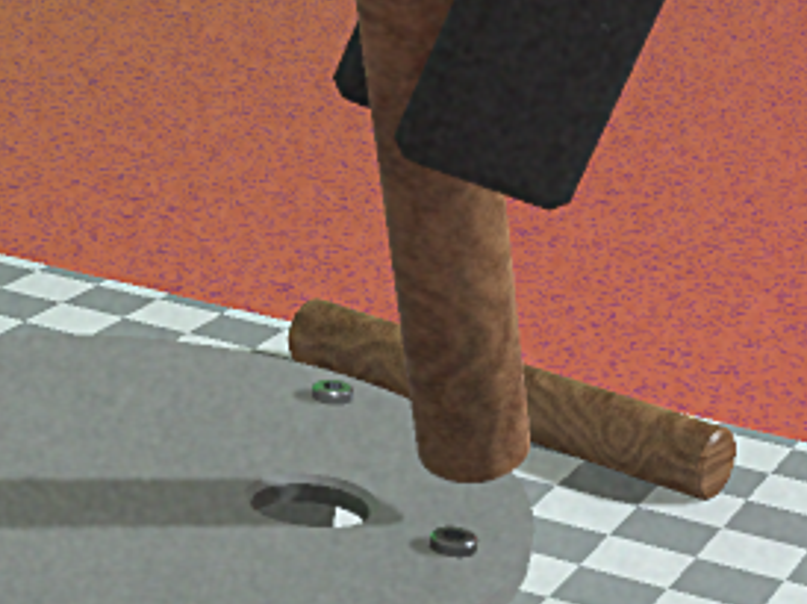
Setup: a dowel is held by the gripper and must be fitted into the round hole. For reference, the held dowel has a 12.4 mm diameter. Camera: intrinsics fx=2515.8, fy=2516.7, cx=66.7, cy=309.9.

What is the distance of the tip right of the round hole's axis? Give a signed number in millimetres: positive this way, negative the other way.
17
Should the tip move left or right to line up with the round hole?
left
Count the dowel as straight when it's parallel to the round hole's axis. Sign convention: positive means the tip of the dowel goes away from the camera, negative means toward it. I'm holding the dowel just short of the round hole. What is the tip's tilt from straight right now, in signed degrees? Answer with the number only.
20
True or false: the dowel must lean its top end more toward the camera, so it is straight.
False
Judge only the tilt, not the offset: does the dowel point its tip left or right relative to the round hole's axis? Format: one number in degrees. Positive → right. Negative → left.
11
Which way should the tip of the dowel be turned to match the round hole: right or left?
Left
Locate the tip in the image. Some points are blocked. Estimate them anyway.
(474, 450)
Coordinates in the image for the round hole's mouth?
(311, 499)
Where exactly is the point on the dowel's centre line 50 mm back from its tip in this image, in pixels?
(428, 69)
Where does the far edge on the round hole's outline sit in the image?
(315, 477)
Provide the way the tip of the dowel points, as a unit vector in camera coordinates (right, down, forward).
[0.19, 0.79, 0.59]
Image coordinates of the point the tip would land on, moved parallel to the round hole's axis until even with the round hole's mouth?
(467, 508)
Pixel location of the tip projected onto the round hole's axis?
(316, 441)
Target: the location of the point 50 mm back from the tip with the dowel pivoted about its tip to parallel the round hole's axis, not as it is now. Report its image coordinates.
(524, 6)
